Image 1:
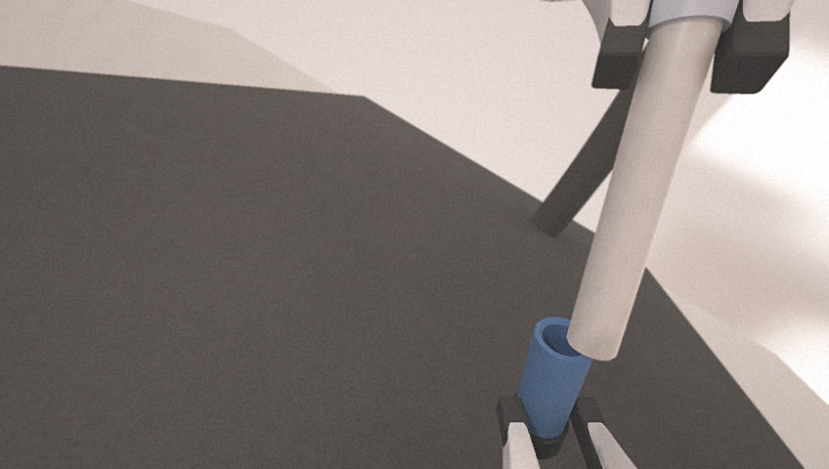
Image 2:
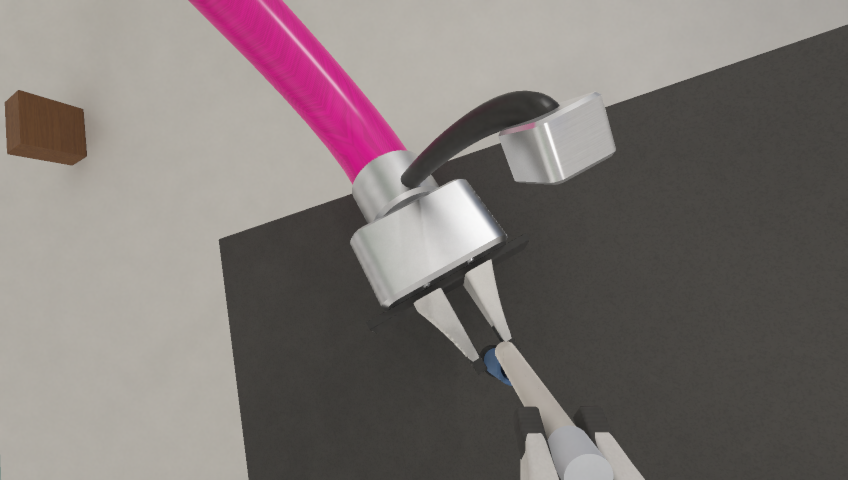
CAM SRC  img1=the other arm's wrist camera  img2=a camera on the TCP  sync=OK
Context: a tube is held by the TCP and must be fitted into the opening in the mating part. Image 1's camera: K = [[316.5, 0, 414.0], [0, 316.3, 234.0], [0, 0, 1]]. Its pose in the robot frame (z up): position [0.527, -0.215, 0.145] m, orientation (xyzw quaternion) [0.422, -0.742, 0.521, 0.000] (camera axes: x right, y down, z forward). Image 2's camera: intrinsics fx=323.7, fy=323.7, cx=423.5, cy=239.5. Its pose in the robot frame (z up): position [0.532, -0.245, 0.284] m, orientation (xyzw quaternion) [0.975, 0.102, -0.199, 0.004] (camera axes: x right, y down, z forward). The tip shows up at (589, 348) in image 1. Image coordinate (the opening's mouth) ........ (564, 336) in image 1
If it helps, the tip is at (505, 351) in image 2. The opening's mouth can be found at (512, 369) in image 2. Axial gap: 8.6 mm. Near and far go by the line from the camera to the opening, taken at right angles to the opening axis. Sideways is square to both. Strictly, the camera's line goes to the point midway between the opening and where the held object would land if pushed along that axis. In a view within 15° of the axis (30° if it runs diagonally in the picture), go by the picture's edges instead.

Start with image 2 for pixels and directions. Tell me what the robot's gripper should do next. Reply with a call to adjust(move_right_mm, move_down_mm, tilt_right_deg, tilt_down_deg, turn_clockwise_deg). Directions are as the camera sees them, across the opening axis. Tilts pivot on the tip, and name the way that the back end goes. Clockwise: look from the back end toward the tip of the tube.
adjust(5.3, 10.2, -1, -18, 0)
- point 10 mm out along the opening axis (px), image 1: (572, 311)
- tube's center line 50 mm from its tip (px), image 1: (649, 147)
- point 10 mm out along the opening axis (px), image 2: (517, 371)
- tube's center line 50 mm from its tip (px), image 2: (540, 404)
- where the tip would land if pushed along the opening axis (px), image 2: (501, 349)
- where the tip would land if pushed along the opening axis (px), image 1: (581, 370)
